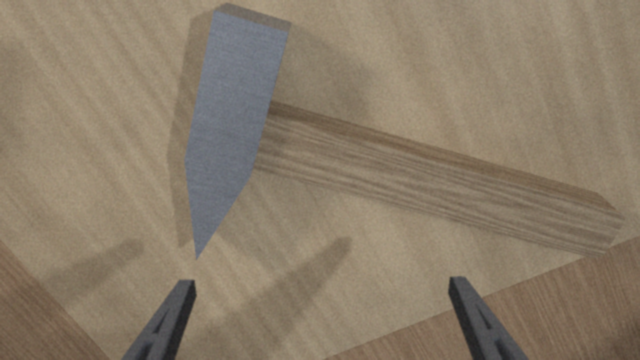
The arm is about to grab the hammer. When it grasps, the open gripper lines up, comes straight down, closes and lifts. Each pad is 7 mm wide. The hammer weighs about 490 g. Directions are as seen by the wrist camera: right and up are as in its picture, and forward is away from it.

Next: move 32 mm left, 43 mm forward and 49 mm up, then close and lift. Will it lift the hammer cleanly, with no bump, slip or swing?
No
